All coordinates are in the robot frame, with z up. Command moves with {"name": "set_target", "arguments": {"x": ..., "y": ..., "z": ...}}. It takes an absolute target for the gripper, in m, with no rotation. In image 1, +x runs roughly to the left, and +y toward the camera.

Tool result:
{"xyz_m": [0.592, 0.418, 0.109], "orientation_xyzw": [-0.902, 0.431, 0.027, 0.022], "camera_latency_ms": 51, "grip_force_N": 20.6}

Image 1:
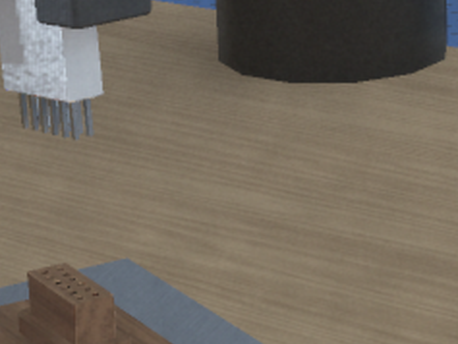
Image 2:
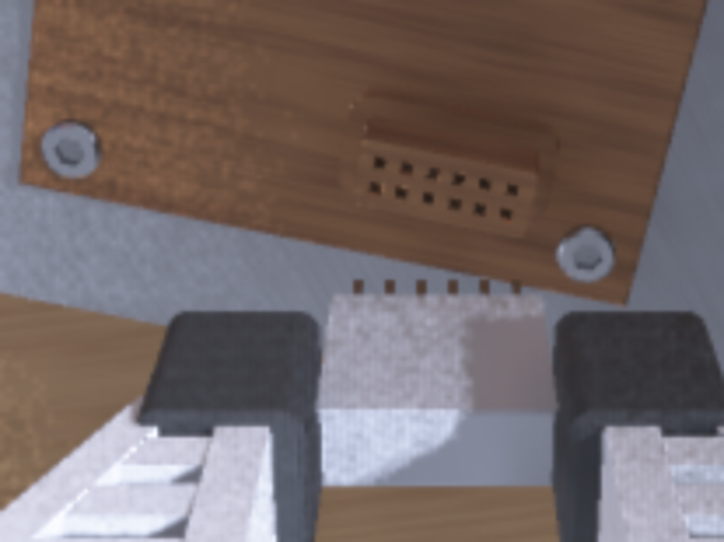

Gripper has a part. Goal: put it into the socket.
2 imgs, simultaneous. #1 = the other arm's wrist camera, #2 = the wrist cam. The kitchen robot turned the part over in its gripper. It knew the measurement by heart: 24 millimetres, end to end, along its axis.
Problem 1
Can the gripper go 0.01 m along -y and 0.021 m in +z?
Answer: {"name": "set_target", "arguments": {"x": 0.592, "y": 0.408, "z": 0.130}}
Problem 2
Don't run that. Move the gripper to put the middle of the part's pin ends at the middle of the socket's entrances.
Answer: {"name": "set_target", "arguments": {"x": 0.592, "y": 0.419, "z": 0.086}}
